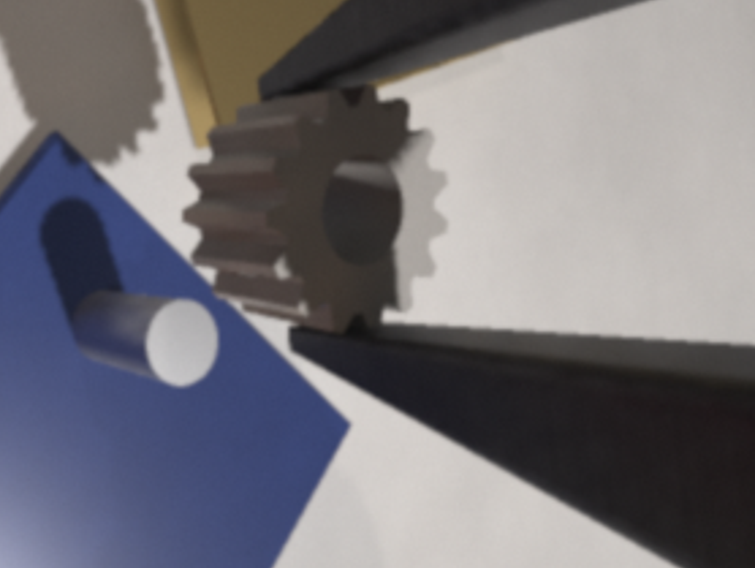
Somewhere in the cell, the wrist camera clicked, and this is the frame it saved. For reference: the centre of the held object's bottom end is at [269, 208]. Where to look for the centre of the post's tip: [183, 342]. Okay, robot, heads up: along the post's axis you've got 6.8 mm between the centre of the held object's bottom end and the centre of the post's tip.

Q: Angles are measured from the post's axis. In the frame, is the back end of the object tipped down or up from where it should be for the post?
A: down
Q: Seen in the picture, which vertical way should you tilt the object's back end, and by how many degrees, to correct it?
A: Up, 4.0°
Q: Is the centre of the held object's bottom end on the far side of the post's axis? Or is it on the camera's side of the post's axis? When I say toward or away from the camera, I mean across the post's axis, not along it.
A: Far side
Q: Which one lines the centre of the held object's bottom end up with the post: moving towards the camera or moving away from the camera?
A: Towards
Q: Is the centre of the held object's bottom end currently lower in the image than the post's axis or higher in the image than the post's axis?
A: Higher
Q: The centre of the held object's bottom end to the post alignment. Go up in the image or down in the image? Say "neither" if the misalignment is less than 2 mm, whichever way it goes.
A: Down
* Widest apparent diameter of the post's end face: 85 px
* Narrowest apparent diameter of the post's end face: 70 px
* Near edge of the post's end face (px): [147, 342]
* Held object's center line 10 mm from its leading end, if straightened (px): [326, 204]
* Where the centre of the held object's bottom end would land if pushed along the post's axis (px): [236, 210]
